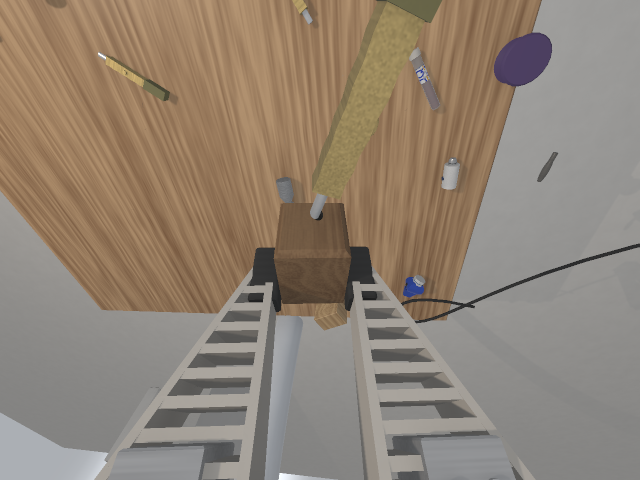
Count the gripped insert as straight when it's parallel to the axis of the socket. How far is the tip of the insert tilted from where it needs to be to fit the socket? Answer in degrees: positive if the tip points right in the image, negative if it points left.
-18°

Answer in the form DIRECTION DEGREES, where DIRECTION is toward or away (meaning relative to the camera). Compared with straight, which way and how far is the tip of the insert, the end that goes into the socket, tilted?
toward 4

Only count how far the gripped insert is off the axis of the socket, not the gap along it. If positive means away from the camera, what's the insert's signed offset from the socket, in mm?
-6.0 mm

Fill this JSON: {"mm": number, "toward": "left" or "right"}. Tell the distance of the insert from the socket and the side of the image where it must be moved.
{"mm": 1.1, "toward": "right"}

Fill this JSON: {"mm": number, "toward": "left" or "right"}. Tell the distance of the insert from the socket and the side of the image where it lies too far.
{"mm": 1.1, "toward": "left"}
